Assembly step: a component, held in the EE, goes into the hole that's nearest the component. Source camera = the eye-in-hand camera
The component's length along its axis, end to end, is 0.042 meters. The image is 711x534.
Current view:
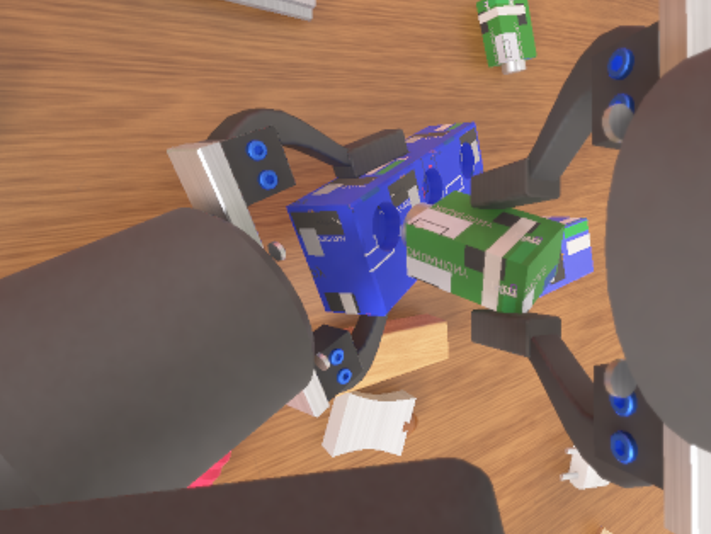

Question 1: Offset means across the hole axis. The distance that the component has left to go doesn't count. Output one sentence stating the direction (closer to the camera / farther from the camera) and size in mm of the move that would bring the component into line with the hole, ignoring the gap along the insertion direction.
Move it 2.1 mm farther from the camera.
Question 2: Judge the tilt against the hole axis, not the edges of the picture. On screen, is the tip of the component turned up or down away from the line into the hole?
up
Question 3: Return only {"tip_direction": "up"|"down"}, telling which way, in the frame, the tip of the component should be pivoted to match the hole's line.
{"tip_direction": "down"}
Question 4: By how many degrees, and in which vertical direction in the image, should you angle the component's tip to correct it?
17° down
